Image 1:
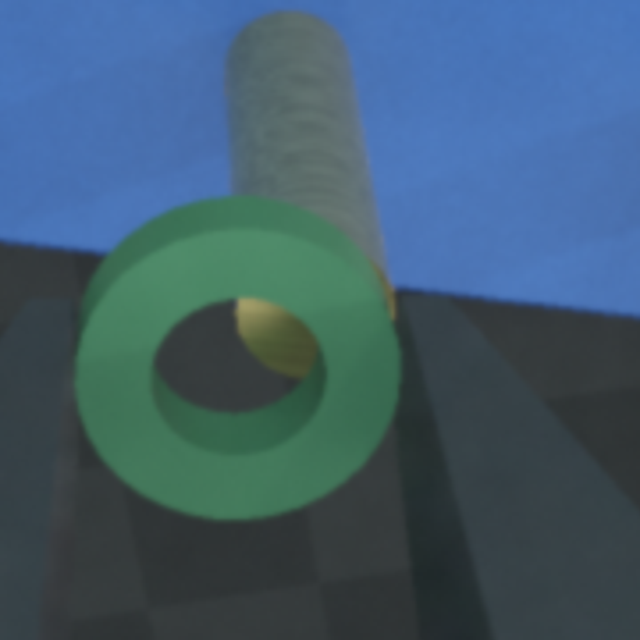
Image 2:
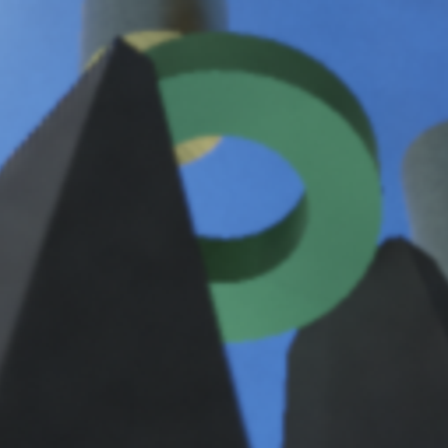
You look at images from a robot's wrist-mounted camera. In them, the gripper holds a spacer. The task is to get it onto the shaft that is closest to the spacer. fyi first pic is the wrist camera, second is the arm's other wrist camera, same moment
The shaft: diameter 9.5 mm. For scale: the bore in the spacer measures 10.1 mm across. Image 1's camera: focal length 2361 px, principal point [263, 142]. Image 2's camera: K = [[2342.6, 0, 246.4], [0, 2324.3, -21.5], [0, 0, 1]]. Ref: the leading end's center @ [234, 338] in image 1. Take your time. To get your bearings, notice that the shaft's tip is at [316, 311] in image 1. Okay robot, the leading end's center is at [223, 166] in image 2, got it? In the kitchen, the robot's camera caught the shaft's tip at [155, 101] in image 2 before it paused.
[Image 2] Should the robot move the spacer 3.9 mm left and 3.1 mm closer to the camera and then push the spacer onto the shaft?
No. Tilt the spacer's tail end 3° right, pivoting on its leading end. Then make that move, and guide it straight on.
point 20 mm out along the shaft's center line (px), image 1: [338, 499]
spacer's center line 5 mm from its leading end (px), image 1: [238, 377]
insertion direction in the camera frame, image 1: [-0.04, -0.43, 0.90]
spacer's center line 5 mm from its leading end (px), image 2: [221, 211]
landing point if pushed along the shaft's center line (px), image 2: [222, 144]
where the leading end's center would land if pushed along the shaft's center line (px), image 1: [233, 315]
